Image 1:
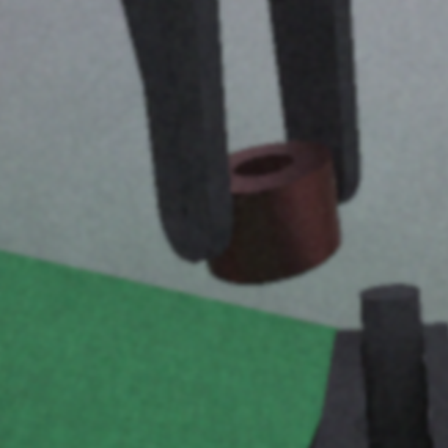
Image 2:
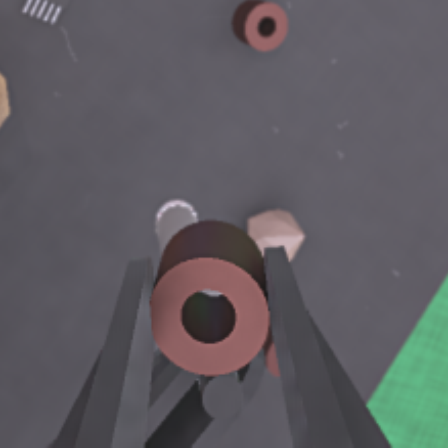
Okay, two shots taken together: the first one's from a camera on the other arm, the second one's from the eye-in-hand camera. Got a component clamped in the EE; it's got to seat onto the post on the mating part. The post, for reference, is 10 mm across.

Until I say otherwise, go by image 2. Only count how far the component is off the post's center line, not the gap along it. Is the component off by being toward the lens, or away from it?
Toward the lens, 29.8 mm.

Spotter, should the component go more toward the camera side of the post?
No

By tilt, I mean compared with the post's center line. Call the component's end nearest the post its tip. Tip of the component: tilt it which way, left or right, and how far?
14° to the left

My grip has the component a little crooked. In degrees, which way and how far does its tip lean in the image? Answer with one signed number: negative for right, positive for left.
-14°

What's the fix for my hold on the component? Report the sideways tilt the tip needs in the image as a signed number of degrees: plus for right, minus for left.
-14°

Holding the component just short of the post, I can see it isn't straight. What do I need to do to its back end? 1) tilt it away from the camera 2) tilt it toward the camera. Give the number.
2

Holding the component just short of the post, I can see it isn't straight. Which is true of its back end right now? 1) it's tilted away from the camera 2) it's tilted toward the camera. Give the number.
1
